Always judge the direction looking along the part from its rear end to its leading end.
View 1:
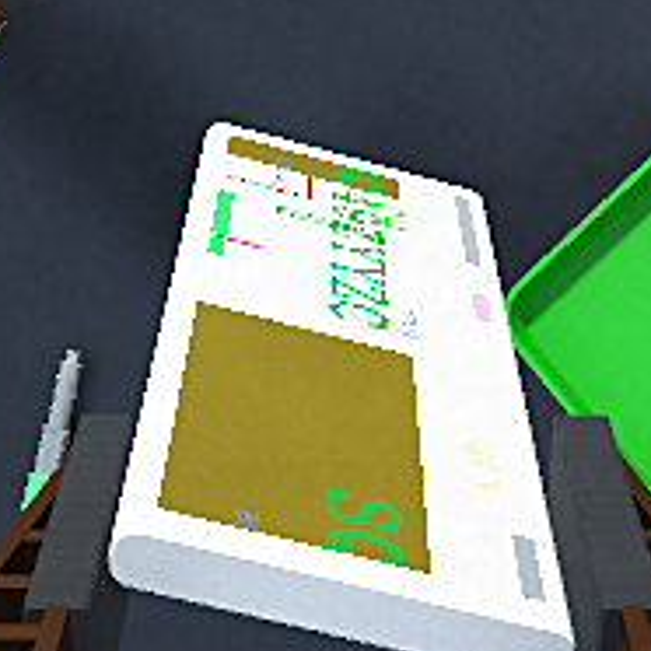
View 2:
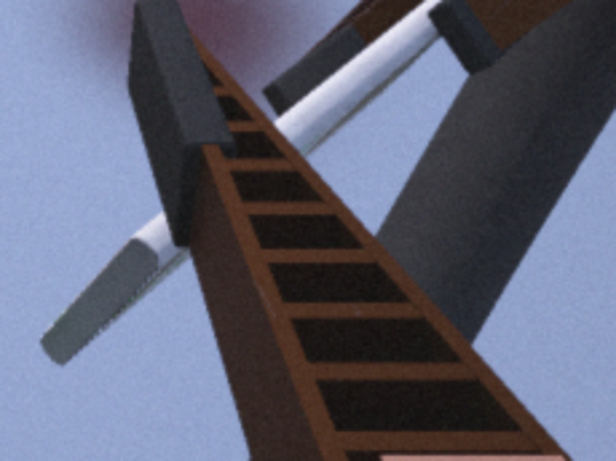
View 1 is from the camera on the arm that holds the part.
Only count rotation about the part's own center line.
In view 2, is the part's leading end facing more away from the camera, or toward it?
toward
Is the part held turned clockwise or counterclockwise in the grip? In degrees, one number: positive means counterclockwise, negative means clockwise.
-16
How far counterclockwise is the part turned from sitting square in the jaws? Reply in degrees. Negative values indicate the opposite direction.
-16
